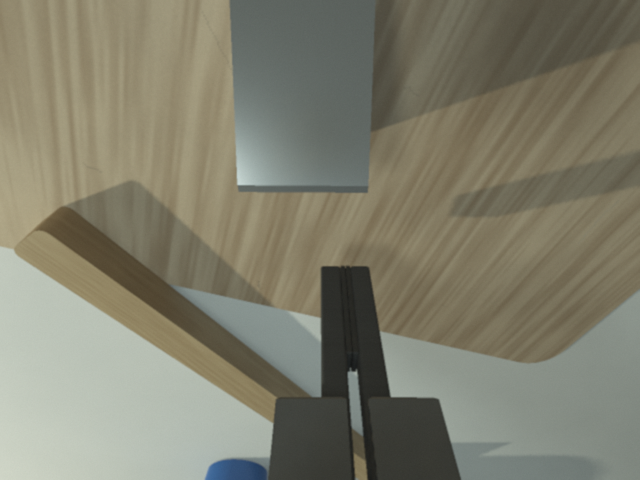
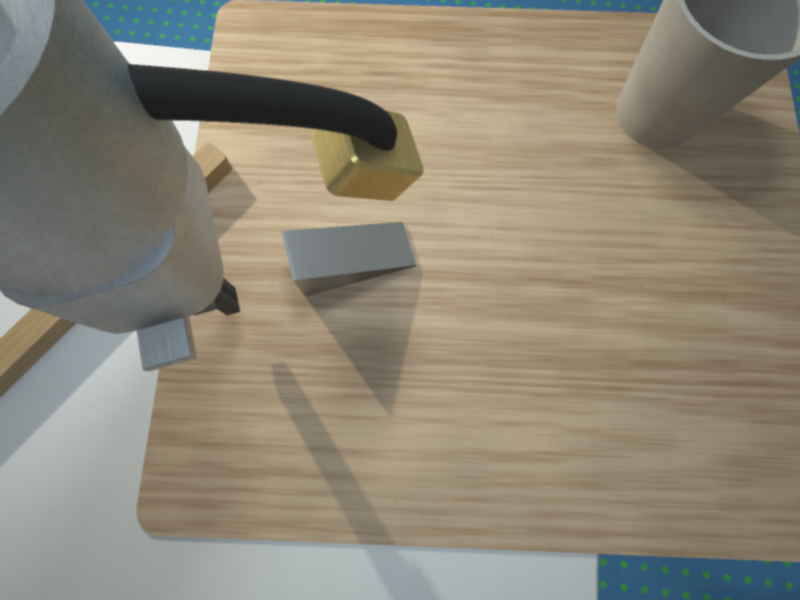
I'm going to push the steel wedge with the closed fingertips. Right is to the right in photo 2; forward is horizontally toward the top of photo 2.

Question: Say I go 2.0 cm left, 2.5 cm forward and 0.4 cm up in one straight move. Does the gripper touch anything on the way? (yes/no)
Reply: no
